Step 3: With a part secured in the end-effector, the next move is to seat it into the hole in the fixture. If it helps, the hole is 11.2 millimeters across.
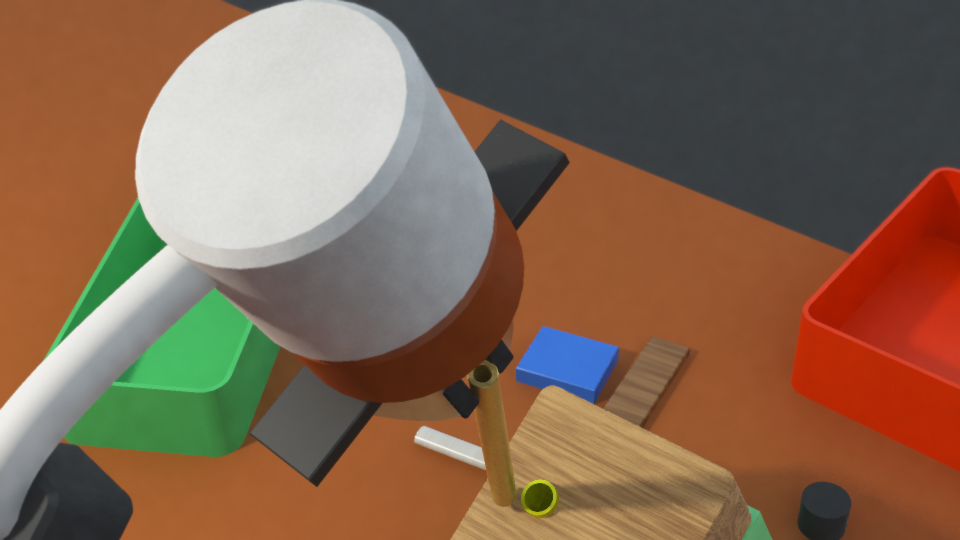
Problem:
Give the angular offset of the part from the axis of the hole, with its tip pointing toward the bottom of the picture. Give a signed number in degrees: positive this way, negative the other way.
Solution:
1
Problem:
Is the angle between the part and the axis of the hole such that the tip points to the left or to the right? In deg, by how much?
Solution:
14 deg left
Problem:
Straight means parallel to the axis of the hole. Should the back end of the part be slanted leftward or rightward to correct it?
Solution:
It should be slanted leftward.
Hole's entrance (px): [538, 497]
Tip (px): [504, 494]
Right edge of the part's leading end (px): [516, 494]
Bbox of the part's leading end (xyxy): [491, 482, 516, 506]
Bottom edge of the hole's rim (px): [539, 511]
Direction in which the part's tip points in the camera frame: [0.08, 0.48, 0.87]
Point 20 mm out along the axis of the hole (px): [523, 480]
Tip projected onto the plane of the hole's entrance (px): [506, 497]
